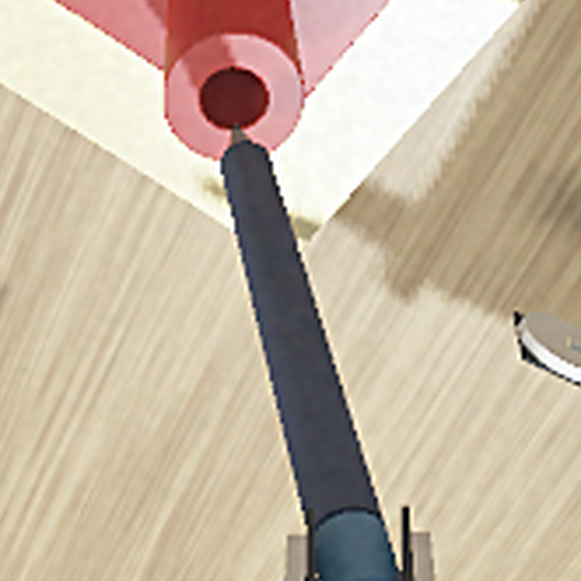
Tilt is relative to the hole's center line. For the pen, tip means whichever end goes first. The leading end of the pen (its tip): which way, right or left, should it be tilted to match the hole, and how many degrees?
Right, 5°
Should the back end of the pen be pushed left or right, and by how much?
Left, 5°
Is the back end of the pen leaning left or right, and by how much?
Right, 5°
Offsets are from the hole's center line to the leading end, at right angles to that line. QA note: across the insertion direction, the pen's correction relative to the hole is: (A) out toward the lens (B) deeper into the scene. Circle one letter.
A
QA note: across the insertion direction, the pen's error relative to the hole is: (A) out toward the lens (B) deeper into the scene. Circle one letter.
B
